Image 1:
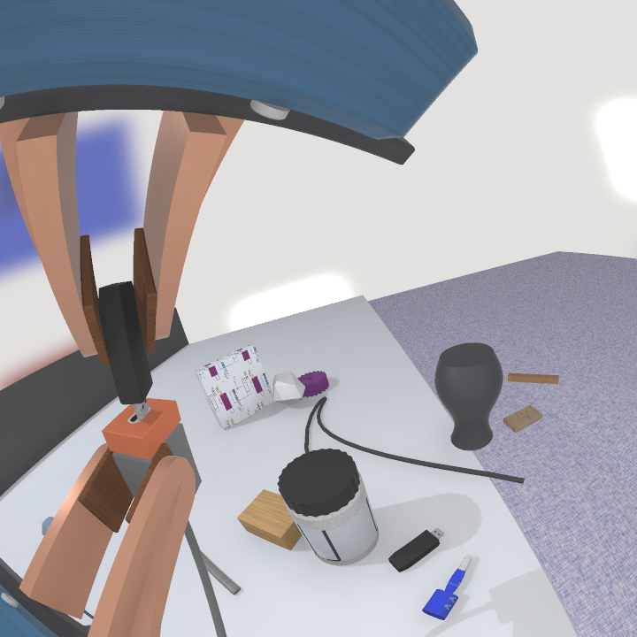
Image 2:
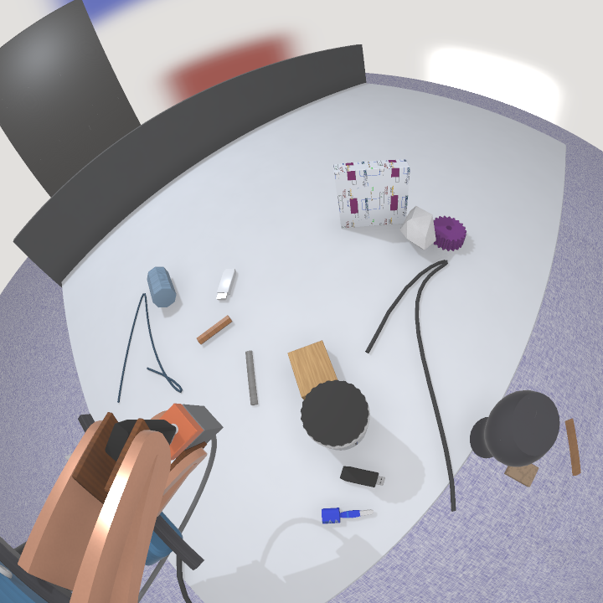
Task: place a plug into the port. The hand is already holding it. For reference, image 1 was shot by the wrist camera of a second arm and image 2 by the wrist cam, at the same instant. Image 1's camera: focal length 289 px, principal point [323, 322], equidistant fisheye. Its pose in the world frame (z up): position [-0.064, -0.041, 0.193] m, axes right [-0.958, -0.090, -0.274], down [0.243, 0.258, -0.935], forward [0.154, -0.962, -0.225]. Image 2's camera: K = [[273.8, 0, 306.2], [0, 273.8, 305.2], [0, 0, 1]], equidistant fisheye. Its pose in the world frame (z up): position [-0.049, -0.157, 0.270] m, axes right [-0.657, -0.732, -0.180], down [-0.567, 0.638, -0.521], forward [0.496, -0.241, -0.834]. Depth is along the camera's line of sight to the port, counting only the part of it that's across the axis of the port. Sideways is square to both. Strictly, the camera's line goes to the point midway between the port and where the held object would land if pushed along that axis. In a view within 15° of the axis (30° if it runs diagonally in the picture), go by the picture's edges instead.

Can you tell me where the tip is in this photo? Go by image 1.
[143, 413]

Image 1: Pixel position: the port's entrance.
[139, 414]

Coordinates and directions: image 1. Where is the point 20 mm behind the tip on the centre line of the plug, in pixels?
[127, 353]

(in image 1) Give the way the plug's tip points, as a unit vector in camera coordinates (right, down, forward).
[0.02, 0.97, 0.26]

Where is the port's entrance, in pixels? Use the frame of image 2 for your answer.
[169, 432]

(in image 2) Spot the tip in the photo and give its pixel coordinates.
[171, 436]

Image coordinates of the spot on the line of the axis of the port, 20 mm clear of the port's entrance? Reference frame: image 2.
[145, 435]

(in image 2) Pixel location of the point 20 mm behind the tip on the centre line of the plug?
[148, 439]

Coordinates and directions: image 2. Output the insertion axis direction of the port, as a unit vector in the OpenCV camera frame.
[0.01, 0.37, 0.93]

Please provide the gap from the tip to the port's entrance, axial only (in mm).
0.7

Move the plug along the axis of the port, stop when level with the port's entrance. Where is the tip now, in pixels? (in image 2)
[172, 436]

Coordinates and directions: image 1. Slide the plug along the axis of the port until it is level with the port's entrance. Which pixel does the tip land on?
[144, 415]

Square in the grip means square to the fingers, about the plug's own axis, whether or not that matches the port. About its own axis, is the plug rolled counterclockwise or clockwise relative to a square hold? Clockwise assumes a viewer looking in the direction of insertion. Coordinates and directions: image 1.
Clockwise

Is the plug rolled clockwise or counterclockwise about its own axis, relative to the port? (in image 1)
Counterclockwise

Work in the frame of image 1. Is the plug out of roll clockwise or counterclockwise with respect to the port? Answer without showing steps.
Counterclockwise

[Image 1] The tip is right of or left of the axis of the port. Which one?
Right

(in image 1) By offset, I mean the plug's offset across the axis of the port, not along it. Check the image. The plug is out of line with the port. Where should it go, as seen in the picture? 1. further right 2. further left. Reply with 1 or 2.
2
